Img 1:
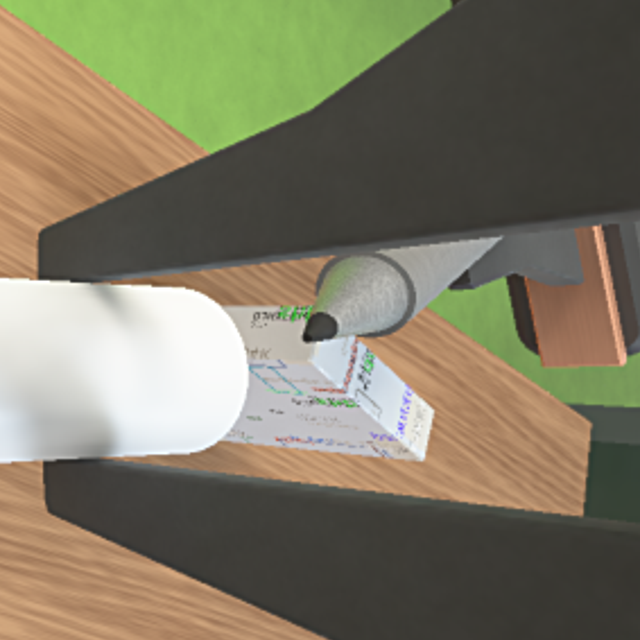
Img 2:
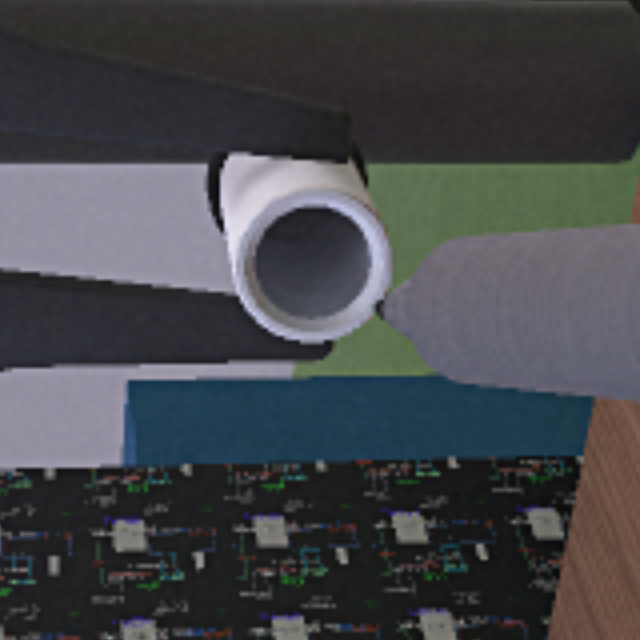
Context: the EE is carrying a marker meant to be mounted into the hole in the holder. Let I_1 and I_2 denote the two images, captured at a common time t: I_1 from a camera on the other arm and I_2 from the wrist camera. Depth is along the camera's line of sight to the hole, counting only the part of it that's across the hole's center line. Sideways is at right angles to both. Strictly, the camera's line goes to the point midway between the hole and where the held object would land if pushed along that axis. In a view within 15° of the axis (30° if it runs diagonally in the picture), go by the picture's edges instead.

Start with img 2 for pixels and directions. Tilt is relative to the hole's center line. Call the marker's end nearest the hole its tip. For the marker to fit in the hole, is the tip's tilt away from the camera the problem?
Yes
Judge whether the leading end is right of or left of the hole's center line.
Right
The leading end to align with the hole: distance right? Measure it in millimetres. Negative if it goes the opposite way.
-5
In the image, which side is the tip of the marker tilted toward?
Left
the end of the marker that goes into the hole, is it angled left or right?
left
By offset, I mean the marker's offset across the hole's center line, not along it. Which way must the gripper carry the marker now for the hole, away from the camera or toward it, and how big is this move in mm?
Away from the camera, 2 mm.
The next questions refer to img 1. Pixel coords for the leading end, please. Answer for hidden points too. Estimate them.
[306, 338]
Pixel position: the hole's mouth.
[177, 369]
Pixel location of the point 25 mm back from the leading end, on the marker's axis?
[366, 292]
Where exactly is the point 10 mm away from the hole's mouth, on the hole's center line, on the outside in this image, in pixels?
[233, 370]
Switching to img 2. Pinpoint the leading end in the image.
[379, 308]
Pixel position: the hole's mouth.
[313, 265]
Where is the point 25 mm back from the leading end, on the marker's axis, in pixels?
[479, 309]
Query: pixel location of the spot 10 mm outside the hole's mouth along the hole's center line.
[322, 289]
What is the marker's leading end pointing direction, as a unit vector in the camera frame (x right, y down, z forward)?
[-0.31, 0.08, 0.95]
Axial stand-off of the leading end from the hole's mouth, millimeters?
30 mm
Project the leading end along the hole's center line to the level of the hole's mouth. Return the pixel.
[347, 232]
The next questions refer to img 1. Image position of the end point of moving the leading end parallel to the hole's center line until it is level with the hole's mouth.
[150, 334]
